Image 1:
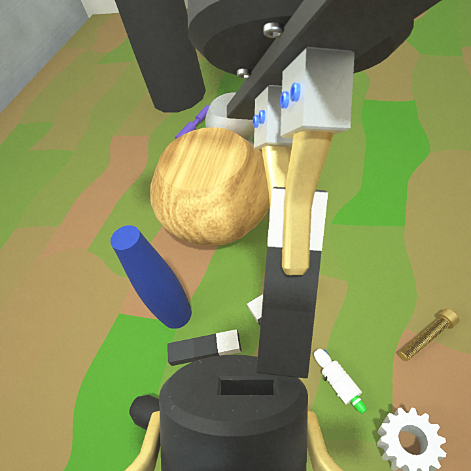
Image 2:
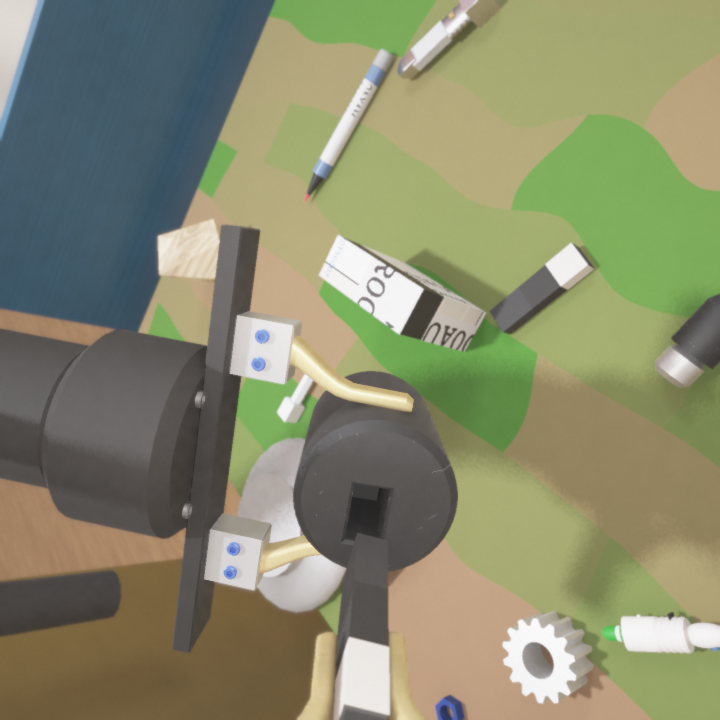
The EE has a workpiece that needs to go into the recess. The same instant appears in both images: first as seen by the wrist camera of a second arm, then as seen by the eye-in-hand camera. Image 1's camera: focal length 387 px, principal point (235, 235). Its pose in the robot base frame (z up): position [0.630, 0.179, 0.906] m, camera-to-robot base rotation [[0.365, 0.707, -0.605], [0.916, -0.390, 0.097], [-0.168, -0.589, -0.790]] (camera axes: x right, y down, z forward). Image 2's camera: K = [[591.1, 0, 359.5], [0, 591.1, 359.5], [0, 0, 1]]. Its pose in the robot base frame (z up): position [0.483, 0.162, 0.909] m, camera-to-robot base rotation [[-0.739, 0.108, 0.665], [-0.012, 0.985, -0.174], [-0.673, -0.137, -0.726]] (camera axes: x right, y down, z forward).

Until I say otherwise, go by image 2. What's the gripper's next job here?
Tilt the workpiece's back end 3° to the right and 4° toward the viewer, pivoting on its leading end. Roll it 5° anticlockwise, as seen from its back end. Shift the workpiece 1 mm to the right and 10 mm toward the viewer. Then slide it straight in.

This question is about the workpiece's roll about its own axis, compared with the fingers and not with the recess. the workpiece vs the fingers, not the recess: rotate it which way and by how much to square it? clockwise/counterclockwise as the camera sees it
counterclockwise, 15°

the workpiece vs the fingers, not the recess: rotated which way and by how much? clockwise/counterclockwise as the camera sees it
clockwise, 15°
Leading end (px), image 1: (281, 369)
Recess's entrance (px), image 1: (247, 385)
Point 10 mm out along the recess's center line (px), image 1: (248, 353)
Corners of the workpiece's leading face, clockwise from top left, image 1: (258, 361), (303, 366), (305, 378), (258, 373)
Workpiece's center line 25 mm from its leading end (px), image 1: (289, 290)
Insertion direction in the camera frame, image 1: [0.00, 0.99, 0.12]
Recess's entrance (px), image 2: (367, 516)
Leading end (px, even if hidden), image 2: (365, 559)
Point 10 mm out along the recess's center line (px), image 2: (368, 534)
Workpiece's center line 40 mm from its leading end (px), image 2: (359, 677)
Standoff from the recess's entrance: 4 mm
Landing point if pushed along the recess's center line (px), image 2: (364, 550)
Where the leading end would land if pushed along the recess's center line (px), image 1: (281, 383)

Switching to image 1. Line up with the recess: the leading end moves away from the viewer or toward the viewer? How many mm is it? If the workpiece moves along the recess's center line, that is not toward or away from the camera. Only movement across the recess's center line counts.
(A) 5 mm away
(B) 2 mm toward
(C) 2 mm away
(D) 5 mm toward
B

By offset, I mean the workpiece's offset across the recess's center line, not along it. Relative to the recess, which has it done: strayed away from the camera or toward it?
away
